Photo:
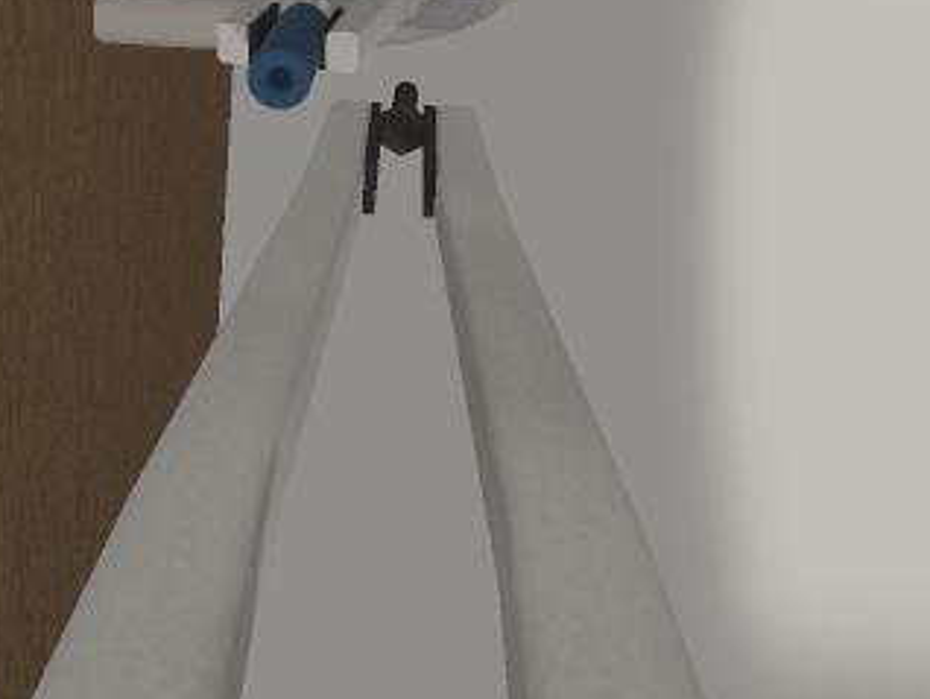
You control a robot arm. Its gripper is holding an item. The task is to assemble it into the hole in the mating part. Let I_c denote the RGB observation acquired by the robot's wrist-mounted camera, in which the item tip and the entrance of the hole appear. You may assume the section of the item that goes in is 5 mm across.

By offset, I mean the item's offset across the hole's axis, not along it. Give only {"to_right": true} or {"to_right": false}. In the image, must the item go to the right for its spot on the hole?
{"to_right": false}
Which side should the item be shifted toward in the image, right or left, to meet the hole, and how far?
Left, 26.6 mm
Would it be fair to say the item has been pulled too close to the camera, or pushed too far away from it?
pulled
